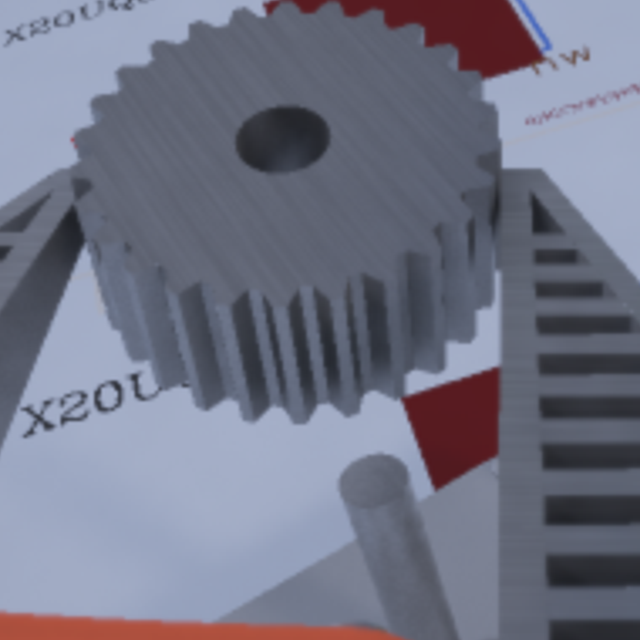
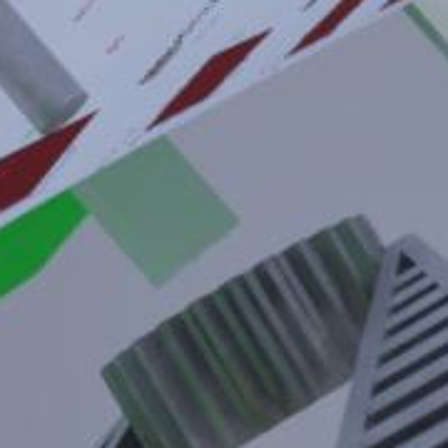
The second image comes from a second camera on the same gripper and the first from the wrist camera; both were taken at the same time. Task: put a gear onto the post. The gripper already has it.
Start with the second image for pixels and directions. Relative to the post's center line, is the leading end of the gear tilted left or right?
right
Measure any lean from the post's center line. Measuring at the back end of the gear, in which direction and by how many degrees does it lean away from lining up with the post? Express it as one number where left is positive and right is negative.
+11°
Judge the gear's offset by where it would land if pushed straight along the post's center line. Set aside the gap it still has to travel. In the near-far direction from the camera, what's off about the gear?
It's too far from the camera.
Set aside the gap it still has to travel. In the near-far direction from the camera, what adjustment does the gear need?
Move it nearer the camera.
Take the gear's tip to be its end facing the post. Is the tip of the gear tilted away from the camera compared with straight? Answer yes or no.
yes
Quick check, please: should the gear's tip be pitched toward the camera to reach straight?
Yes
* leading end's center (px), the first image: (300, 259)
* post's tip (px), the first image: (373, 480)
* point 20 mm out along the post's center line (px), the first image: (341, 384)
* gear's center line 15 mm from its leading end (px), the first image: (288, 176)
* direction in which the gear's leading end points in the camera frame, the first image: [0.00, 0.70, 0.71]
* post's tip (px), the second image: (64, 114)
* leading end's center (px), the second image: (232, 294)
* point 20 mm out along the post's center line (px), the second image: (142, 204)
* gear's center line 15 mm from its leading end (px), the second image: (279, 372)
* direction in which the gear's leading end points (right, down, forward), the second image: [-0.52, -0.86, -0.03]
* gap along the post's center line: 40.9 mm
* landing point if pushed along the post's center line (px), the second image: (72, 110)
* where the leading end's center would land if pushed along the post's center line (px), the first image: (368, 471)
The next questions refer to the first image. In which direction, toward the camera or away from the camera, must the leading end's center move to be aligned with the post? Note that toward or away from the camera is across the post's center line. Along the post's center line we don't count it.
toward
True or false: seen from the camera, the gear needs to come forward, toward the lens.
True
